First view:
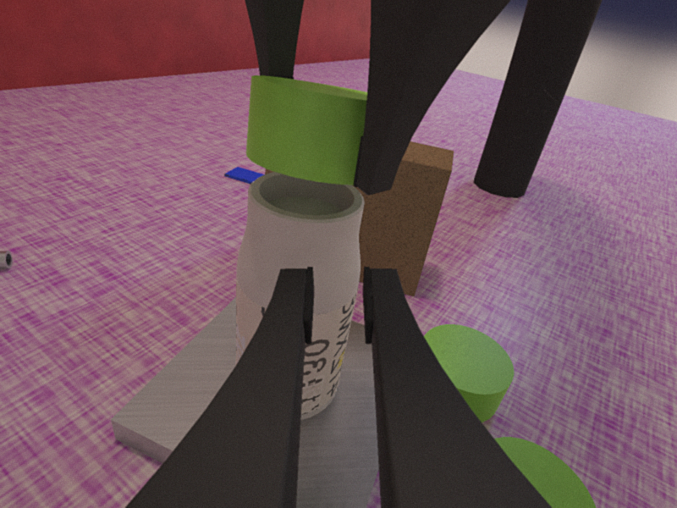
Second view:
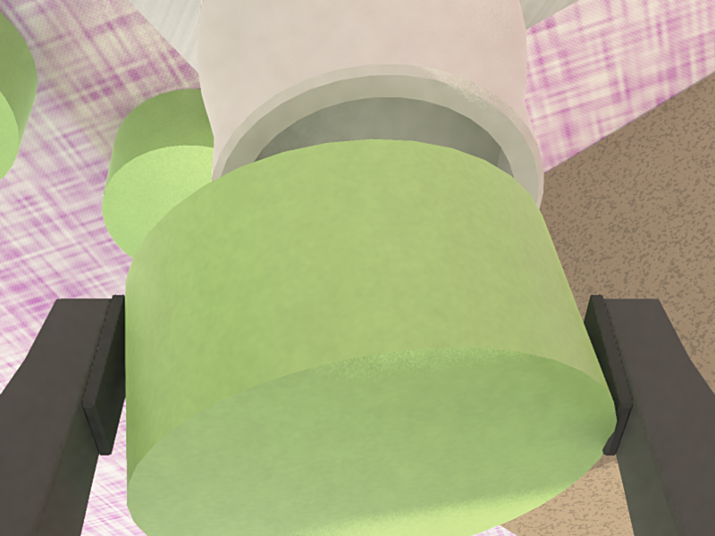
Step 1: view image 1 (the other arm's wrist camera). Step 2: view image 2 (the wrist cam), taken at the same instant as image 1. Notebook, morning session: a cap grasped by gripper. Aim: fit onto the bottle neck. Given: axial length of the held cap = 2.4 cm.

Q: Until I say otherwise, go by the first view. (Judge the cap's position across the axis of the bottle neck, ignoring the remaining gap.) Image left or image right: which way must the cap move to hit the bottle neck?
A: Image left
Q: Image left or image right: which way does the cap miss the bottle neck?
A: Image right
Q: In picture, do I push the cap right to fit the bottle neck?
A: No
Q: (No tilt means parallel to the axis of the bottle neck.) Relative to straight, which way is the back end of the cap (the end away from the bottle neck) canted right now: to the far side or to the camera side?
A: Far side
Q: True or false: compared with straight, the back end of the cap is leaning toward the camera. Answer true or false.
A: false
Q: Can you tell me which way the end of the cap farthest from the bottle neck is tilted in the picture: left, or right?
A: Right
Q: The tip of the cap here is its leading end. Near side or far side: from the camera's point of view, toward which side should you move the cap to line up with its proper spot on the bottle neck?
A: Far side
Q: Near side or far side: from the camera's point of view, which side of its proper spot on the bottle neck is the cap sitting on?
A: Near side
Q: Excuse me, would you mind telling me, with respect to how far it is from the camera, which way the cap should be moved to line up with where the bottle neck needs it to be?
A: Farther from the camera
